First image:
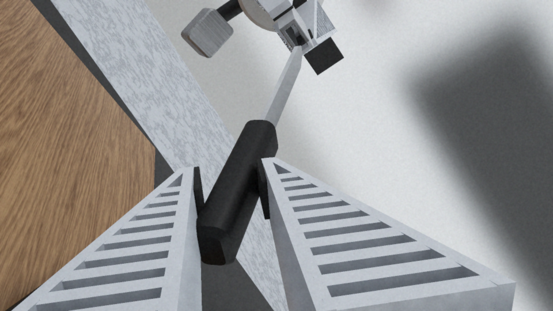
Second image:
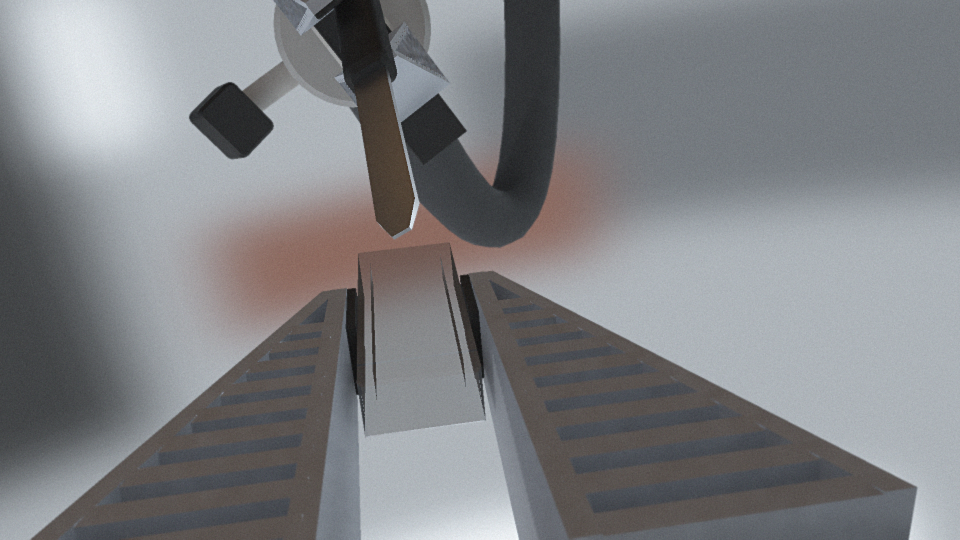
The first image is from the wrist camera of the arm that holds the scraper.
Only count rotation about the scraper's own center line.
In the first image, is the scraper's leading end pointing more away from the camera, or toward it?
away

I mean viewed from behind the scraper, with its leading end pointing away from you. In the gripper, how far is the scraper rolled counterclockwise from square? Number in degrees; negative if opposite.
6

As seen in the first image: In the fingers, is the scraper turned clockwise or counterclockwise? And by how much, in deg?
counterclockwise, 6°

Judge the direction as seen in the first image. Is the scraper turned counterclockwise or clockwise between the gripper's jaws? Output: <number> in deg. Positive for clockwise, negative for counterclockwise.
-6

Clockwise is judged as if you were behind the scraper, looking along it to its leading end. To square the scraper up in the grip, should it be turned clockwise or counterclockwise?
clockwise
